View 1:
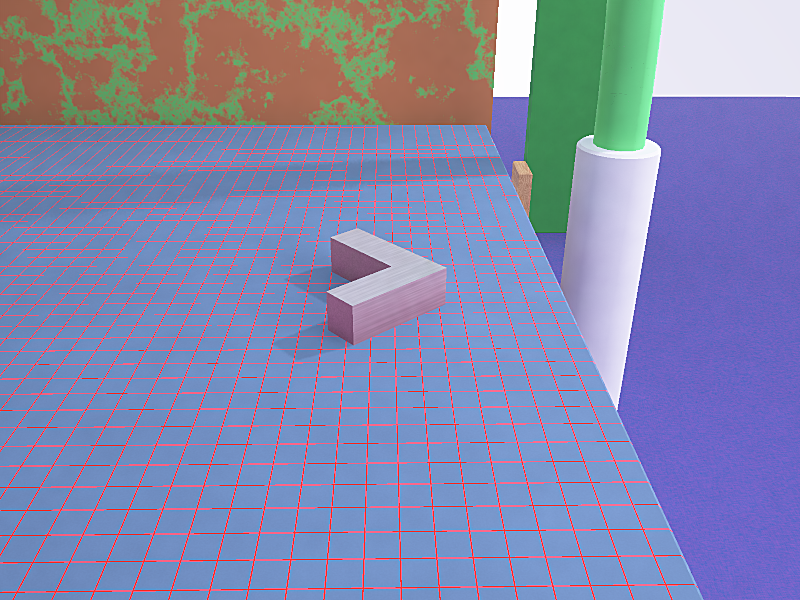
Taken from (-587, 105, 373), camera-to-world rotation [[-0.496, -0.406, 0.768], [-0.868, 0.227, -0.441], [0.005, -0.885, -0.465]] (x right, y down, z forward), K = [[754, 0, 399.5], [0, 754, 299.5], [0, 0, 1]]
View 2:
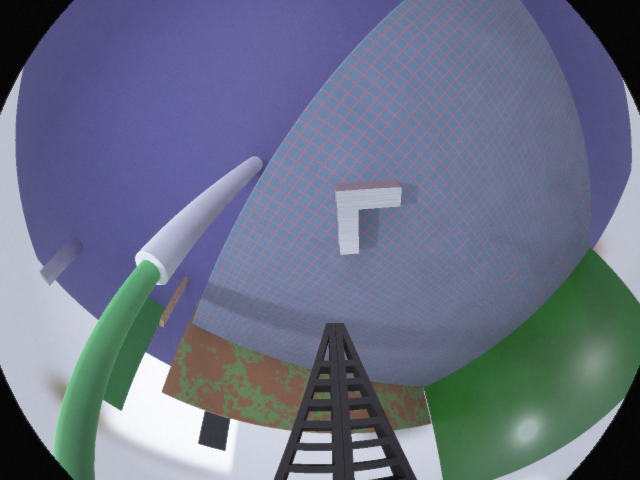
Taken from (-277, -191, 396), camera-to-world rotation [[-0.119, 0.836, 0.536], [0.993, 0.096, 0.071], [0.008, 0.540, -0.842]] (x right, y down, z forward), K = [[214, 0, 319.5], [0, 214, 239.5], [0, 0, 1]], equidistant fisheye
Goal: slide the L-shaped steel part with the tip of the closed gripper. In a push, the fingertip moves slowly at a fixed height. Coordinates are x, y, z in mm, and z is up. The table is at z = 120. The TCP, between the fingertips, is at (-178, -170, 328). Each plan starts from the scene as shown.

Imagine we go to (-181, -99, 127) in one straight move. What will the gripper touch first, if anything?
The L-shaped steel part

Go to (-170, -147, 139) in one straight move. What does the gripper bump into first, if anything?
The L-shaped steel part

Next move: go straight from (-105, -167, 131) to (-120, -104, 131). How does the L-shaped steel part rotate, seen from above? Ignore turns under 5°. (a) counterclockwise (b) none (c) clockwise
a

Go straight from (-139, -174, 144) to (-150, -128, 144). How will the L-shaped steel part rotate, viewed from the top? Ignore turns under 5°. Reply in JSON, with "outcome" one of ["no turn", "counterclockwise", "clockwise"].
{"outcome": "counterclockwise"}

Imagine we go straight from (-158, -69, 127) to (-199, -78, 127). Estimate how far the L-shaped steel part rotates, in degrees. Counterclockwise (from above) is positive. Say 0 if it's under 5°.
18

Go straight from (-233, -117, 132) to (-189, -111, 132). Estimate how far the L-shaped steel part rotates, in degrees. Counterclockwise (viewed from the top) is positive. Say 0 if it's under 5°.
-9

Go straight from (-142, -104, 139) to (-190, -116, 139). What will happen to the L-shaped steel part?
It slides, and turns counterclockwise by about 5° (seen from above).

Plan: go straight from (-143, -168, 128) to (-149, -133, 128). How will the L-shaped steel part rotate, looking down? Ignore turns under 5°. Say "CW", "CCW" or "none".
CCW

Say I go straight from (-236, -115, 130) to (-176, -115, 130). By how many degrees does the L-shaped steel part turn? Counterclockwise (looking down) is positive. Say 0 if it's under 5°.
-9

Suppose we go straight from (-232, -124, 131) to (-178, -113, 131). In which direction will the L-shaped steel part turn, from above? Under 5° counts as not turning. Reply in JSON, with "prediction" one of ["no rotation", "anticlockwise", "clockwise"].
{"prediction": "clockwise"}

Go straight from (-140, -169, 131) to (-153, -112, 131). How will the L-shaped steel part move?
It slides, and turns counterclockwise by about 20° (seen from above).
